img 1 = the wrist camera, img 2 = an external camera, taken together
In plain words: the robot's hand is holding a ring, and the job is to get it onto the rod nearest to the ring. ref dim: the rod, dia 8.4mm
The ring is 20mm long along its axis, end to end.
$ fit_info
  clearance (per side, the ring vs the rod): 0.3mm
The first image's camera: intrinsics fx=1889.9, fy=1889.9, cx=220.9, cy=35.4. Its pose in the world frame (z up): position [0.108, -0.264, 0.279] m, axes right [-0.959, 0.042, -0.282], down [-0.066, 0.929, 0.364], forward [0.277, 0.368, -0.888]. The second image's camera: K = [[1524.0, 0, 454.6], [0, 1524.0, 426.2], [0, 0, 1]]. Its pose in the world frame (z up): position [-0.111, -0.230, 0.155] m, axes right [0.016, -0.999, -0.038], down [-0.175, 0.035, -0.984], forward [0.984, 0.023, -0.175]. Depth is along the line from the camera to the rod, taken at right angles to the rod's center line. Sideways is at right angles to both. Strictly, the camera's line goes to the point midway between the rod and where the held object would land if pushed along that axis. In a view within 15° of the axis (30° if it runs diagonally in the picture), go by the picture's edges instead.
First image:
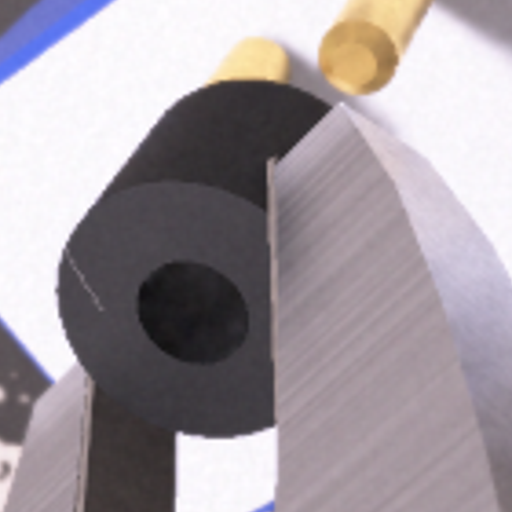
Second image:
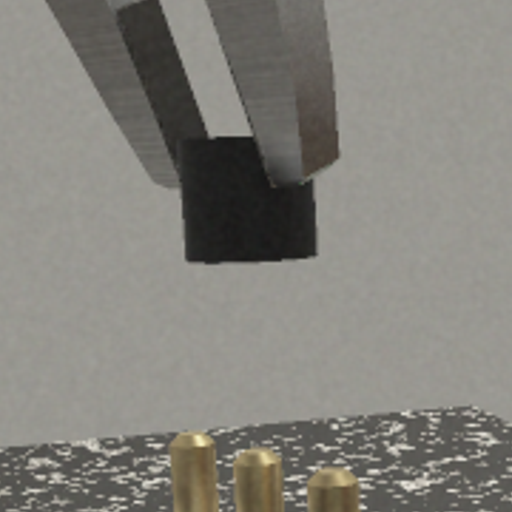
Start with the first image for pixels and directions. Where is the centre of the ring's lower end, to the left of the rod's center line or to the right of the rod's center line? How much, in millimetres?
left, 1.1 mm

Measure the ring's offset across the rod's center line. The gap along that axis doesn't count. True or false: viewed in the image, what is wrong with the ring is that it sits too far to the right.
False

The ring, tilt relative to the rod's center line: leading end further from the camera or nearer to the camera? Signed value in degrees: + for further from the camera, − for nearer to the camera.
0

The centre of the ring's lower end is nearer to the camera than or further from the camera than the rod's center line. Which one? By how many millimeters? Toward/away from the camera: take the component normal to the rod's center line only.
nearer, 0.7 mm

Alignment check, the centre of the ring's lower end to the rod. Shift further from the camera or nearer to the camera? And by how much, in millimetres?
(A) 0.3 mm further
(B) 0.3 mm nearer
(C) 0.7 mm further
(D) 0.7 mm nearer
C
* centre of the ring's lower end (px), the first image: (262, 196)
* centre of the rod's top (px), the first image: (353, 64)
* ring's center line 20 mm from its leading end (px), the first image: (193, 311)
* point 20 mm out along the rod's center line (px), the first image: (306, 146)
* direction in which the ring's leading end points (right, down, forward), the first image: [0.28, -0.36, 0.89]
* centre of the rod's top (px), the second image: (256, 450)
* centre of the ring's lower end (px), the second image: (252, 258)
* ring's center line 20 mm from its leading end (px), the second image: (244, 138)
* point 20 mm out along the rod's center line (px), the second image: (249, 335)
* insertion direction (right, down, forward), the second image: [0.04, 0.98, 0.17]
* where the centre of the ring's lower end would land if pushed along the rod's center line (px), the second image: (263, 449)
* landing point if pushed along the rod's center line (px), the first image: (347, 53)

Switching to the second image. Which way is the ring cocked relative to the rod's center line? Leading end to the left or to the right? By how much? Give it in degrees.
0°
